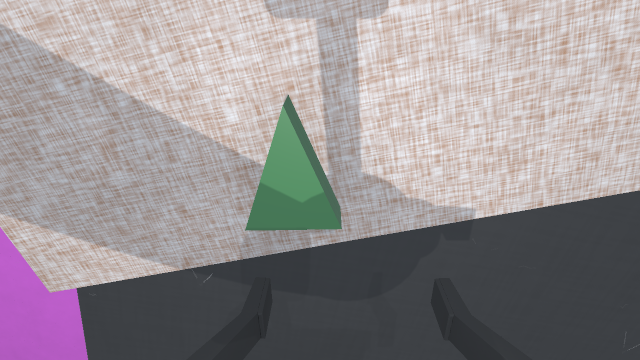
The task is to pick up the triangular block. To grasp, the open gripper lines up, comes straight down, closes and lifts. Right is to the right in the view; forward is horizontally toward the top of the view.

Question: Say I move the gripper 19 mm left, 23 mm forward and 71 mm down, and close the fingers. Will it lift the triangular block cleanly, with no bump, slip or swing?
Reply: Yes.

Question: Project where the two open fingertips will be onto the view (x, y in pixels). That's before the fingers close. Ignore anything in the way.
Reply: [255, 176] and [373, 176]

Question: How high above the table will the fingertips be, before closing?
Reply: 13 mm
